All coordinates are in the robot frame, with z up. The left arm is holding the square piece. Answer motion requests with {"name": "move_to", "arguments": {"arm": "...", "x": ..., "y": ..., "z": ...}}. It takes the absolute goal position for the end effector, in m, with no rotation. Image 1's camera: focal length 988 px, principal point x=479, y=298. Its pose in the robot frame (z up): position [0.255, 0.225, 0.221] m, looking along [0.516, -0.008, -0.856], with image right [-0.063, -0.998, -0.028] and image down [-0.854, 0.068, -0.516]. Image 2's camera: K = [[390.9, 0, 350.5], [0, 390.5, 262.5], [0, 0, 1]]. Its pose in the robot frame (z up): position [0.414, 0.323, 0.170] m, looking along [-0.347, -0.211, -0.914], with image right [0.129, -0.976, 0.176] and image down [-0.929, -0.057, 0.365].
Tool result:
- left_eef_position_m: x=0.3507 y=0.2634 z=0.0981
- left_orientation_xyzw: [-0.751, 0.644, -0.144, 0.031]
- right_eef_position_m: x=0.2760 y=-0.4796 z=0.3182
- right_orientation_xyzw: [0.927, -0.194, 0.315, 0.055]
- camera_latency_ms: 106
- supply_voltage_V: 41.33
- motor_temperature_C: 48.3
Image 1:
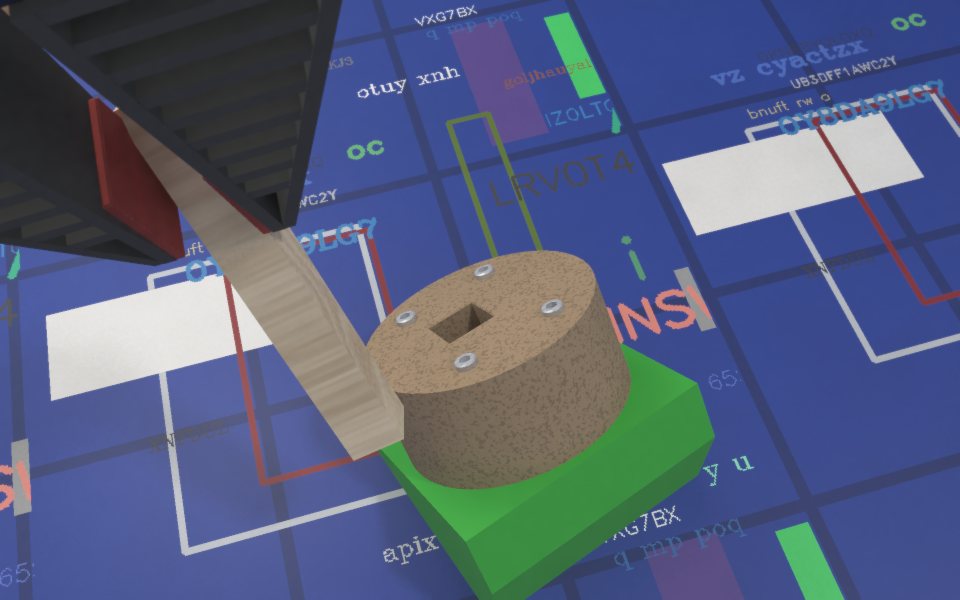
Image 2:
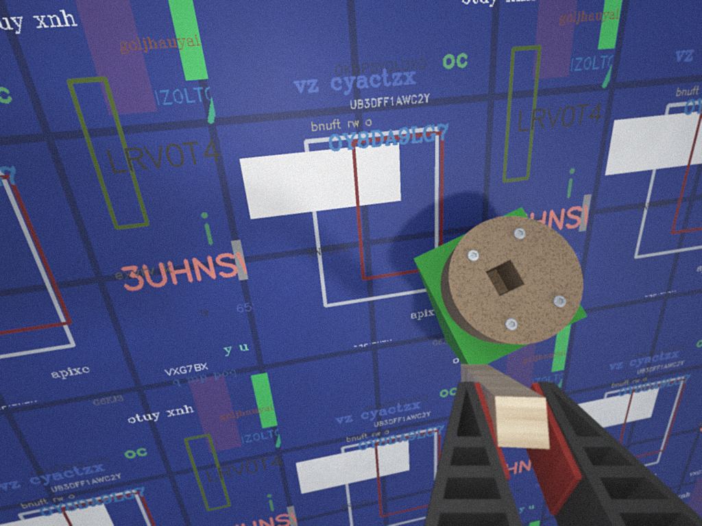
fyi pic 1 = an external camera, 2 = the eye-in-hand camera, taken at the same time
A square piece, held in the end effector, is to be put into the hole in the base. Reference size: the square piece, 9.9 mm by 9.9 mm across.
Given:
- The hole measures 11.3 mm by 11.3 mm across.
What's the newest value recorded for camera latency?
106 ms
